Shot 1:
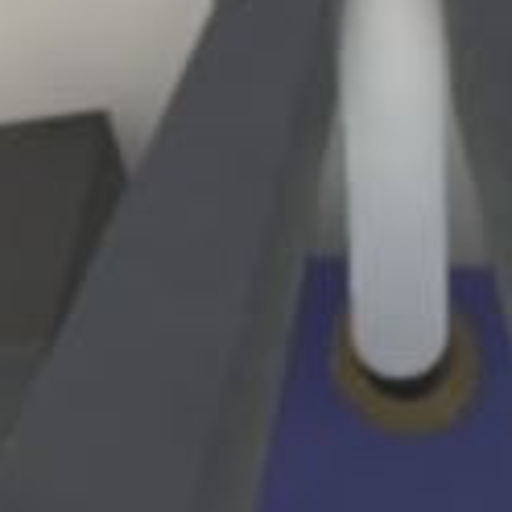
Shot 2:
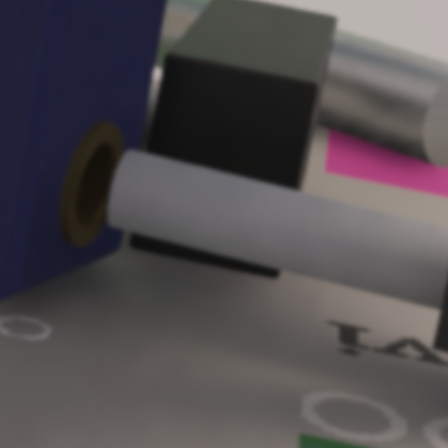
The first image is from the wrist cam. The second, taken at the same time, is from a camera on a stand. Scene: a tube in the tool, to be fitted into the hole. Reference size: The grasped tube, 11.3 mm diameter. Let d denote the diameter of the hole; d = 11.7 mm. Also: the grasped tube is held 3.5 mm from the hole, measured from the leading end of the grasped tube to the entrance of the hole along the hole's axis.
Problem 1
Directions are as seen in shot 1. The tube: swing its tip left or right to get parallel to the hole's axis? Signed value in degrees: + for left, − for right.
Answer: 7
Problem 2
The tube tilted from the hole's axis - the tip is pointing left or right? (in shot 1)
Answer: Right
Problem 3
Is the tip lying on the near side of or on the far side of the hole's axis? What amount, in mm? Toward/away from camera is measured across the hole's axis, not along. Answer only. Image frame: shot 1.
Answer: 0 mm
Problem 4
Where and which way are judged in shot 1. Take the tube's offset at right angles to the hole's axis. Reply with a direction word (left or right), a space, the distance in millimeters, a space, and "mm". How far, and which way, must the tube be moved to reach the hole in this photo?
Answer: right 1 mm
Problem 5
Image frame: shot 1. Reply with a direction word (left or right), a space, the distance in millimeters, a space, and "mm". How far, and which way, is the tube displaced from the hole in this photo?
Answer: left 1 mm
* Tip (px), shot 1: (399, 330)
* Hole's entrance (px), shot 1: (403, 349)
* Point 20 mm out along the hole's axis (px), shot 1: (422, 226)
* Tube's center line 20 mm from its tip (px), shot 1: (396, 204)
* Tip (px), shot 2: (121, 188)
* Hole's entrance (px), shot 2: (96, 185)
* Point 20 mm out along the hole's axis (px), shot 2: (224, 220)
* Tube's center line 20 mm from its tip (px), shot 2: (254, 221)
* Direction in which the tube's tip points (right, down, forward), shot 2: [-0.95, -0.24, 0.21]
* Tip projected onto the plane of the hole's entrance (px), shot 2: (99, 182)
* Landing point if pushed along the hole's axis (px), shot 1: (396, 351)
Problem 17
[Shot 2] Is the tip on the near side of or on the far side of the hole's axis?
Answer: Far side
